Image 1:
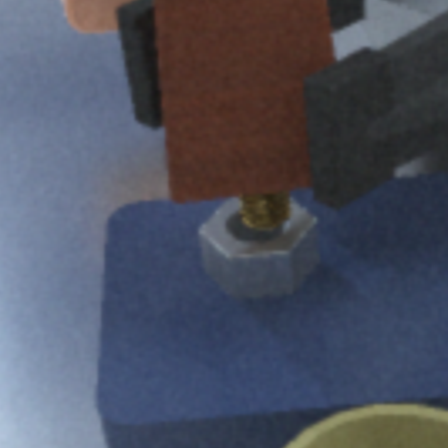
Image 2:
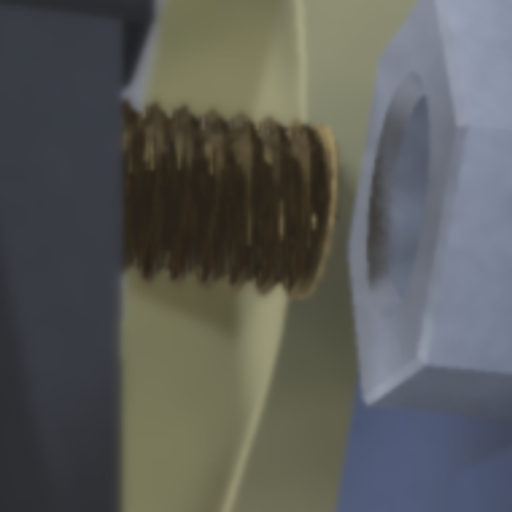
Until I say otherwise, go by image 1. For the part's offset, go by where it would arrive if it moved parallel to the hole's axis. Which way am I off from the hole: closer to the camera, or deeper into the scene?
Closer to the camera.
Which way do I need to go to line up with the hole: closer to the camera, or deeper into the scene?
Deeper into the scene.
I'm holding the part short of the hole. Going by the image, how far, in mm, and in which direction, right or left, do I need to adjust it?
2 mm, left
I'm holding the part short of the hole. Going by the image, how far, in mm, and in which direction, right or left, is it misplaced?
2 mm, right
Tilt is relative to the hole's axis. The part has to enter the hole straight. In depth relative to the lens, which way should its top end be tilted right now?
Toward the lens
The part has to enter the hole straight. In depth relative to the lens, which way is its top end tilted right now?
Away from the lens
